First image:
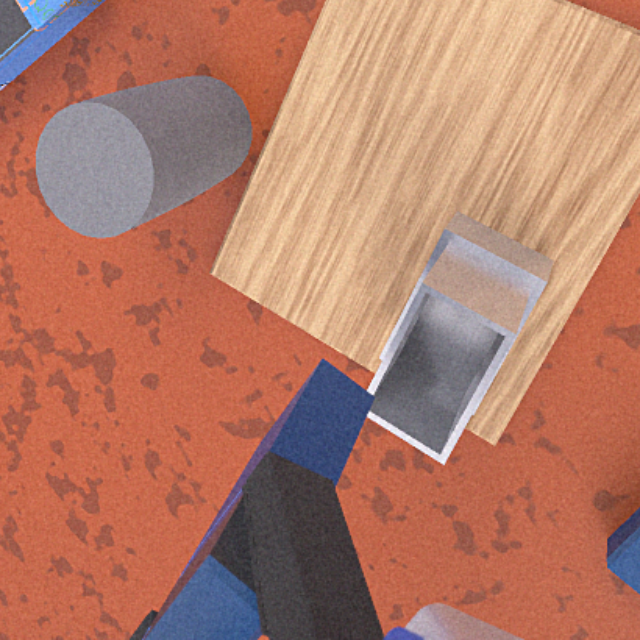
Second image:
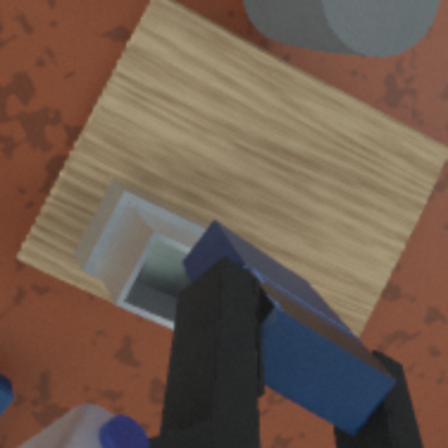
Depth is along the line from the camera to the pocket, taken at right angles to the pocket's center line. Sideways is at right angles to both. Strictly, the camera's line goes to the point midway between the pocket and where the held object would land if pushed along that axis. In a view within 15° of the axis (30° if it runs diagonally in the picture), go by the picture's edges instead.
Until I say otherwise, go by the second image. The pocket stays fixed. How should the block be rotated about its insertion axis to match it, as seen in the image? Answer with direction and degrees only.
counterclockwise 9 degrees

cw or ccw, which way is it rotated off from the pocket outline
cw

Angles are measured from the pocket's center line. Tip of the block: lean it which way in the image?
Left

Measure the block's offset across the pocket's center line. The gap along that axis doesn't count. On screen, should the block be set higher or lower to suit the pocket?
lower

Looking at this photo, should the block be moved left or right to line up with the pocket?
It should be moved left.

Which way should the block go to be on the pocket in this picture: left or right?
left
